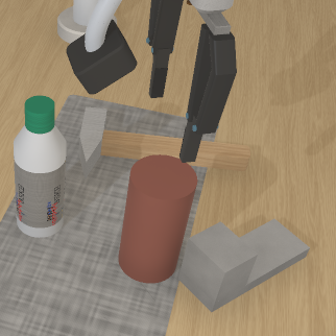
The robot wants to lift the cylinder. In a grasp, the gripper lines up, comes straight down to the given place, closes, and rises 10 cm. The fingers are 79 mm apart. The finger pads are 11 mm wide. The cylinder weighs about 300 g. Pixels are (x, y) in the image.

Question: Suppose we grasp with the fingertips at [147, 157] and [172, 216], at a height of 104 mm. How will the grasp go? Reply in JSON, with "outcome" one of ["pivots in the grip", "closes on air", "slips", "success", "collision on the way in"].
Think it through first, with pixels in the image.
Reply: Way in: clear.
The fingers overlap it by 14 mm from their tips.
Width at the pads: 60 mm
Once gripped, the pads press on it head-on.
Weight: about 300 g
Center of mass: [154, 221], 2 mm horizontally from the middle of where it's gripped
The pads can hold that.
Answer: {"outcome": "success"}
